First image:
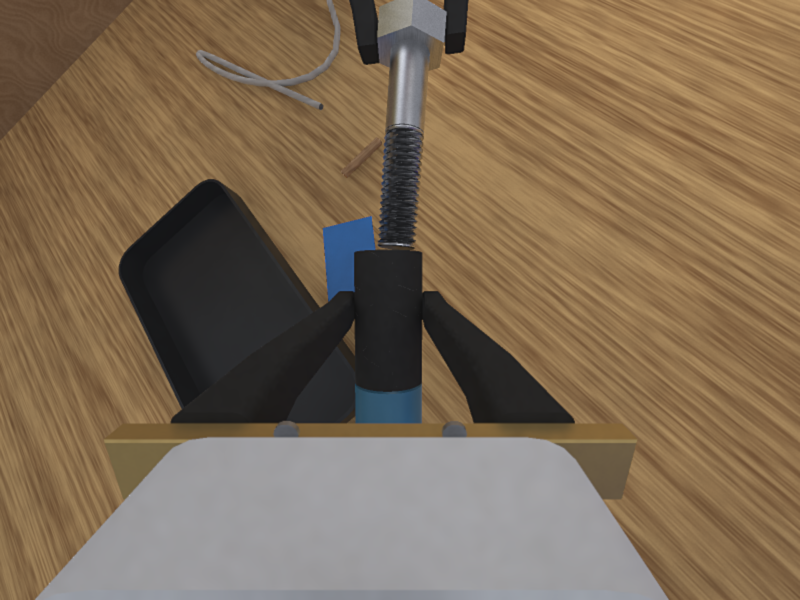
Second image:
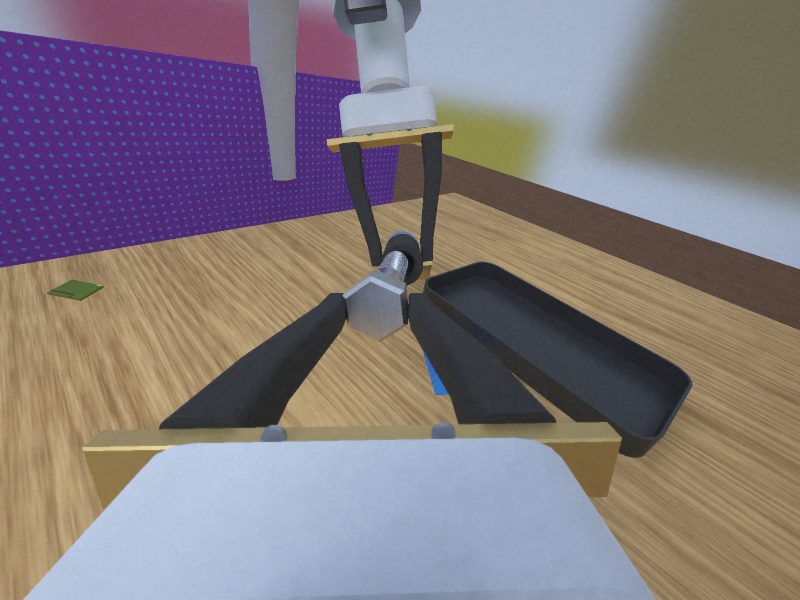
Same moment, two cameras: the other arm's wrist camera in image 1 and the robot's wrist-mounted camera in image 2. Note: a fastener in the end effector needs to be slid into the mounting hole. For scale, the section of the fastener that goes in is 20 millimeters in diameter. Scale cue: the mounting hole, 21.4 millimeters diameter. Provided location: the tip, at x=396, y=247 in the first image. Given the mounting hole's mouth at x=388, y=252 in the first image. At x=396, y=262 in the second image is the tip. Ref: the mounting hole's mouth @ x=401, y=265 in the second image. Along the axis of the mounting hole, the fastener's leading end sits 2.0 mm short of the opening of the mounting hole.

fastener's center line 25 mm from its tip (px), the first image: x=399, y=198
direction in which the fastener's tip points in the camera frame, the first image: [-0.07, 1.00, 0.06]
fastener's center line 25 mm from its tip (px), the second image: x=392, y=269
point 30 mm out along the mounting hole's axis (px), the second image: x=401, y=273
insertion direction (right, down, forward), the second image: [0.02, -0.31, 0.95]
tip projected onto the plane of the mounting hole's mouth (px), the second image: x=396, y=262
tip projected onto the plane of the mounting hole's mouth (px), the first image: x=396, y=251
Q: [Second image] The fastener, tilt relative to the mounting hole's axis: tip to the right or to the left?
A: right
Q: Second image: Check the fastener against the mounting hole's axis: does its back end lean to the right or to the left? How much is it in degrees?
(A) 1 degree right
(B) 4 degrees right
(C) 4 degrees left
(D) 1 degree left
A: C
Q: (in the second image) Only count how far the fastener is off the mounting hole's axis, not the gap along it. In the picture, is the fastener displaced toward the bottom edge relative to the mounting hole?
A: No
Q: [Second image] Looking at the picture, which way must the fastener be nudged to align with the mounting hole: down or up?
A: Down
